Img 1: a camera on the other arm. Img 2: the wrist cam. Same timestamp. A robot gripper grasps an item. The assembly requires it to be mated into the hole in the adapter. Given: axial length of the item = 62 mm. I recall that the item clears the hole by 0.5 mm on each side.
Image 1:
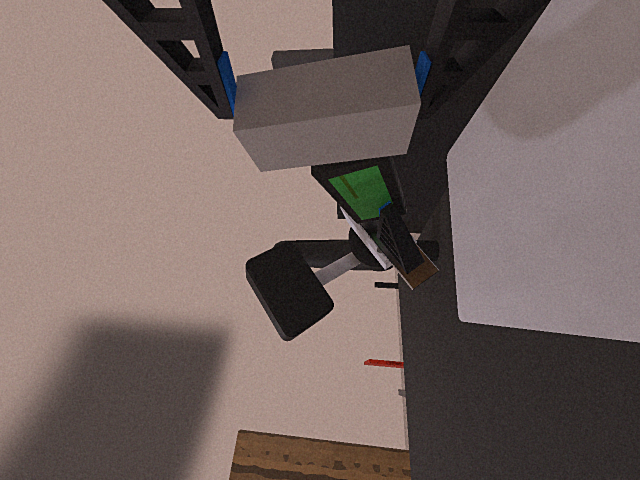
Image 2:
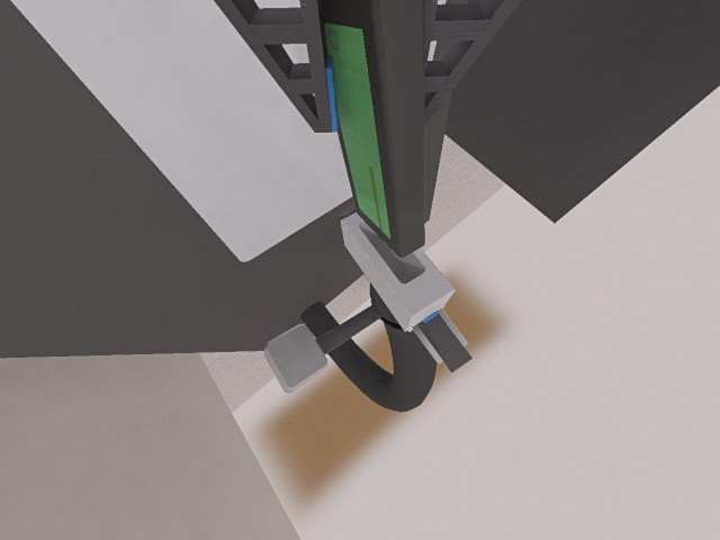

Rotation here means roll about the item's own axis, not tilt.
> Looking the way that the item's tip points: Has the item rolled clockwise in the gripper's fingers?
no
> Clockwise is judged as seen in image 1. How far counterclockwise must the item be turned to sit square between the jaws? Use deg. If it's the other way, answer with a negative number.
+30
